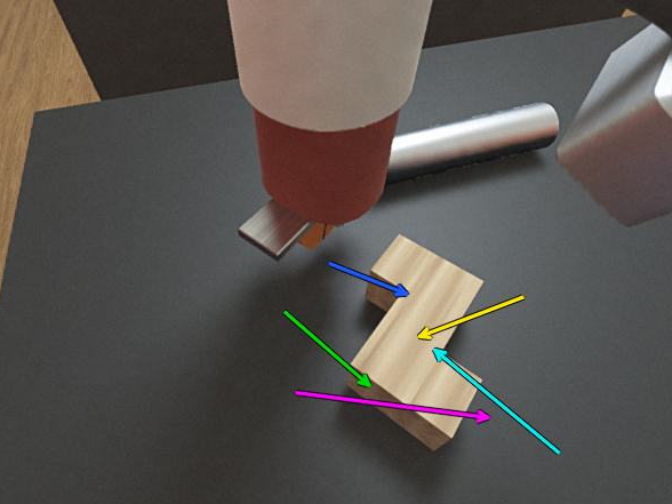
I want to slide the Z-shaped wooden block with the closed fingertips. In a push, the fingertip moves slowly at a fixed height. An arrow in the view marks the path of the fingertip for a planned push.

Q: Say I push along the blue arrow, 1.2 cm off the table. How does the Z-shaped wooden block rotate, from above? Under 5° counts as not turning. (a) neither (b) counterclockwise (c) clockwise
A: c
